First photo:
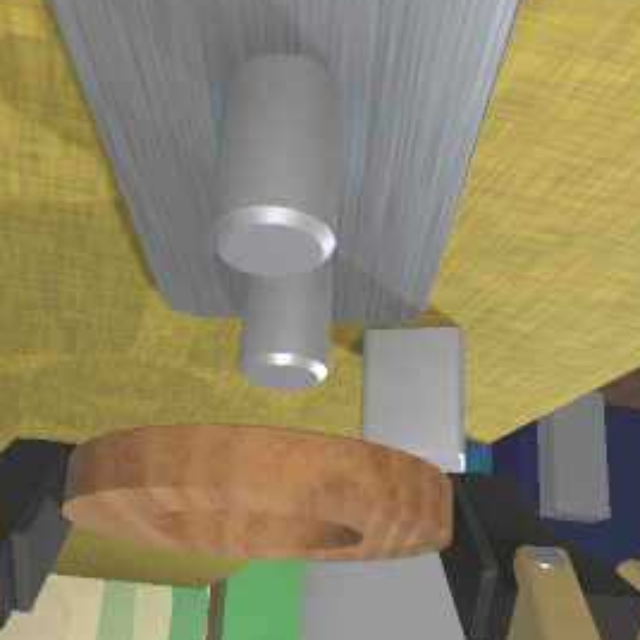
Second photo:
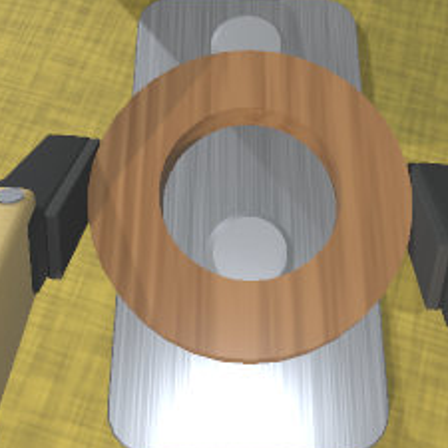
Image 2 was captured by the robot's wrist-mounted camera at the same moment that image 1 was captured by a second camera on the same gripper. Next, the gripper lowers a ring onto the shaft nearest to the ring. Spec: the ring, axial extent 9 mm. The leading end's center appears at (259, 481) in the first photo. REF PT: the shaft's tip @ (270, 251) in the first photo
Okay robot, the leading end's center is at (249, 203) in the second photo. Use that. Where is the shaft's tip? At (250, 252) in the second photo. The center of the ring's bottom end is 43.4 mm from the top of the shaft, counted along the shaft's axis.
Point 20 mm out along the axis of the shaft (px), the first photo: (262, 352)
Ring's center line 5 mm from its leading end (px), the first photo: (257, 510)
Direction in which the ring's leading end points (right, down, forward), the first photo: [0.08, -0.95, 0.30]
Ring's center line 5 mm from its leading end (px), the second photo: (250, 194)
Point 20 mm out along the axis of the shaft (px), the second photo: (252, 230)
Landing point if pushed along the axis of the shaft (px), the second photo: (245, 256)
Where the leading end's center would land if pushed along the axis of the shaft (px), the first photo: (276, 248)
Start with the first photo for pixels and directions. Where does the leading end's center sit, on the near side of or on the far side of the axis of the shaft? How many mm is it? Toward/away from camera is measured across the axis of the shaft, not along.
Near side, 1.2 mm
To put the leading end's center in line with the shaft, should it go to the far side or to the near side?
Far side
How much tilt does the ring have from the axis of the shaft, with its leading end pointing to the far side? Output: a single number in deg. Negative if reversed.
0
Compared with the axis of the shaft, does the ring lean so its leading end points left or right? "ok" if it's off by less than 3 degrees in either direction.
ok
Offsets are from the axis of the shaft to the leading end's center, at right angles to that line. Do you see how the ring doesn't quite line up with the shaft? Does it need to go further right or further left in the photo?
It needs to go further left.
